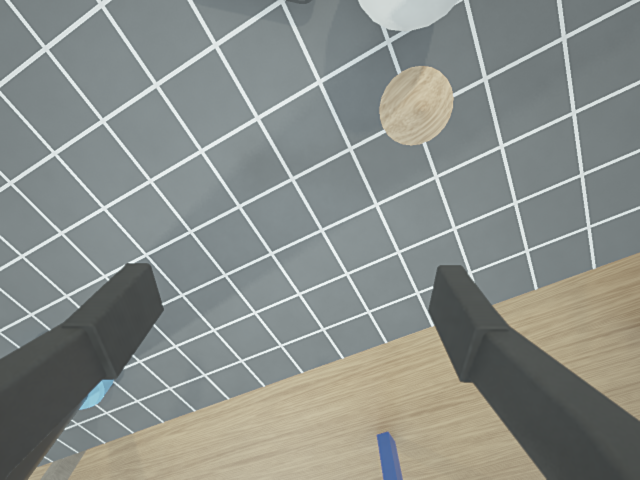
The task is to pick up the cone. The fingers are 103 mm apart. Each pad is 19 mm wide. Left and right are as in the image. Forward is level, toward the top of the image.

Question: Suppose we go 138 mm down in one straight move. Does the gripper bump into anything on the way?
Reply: Yes.
